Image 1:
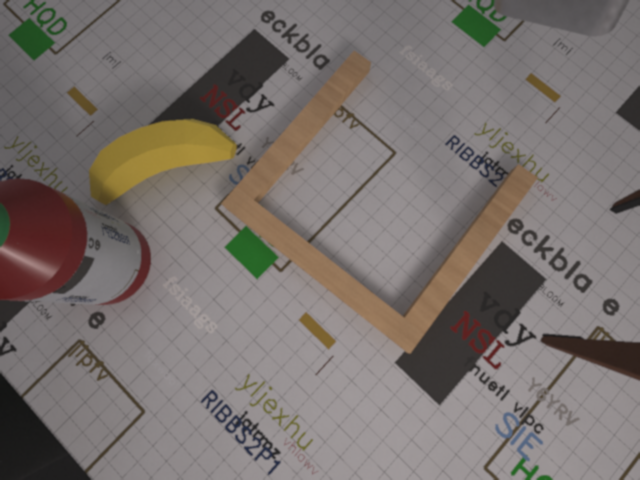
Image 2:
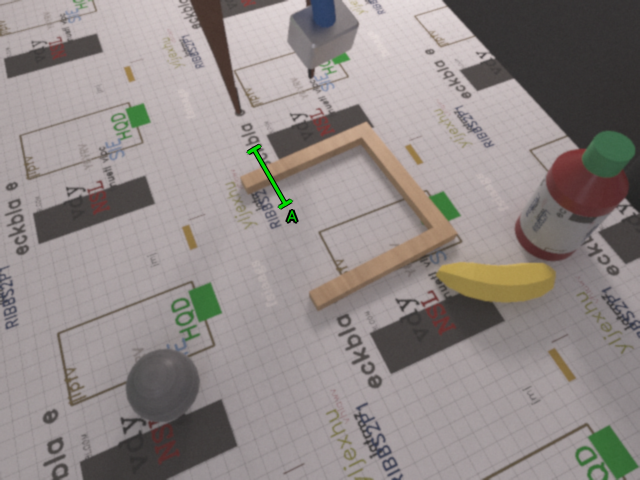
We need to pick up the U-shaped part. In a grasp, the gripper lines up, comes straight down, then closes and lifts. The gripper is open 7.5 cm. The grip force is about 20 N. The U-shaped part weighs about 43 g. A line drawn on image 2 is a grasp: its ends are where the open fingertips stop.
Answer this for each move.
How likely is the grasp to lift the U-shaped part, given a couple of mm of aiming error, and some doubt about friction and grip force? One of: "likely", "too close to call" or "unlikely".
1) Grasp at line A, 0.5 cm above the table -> likely
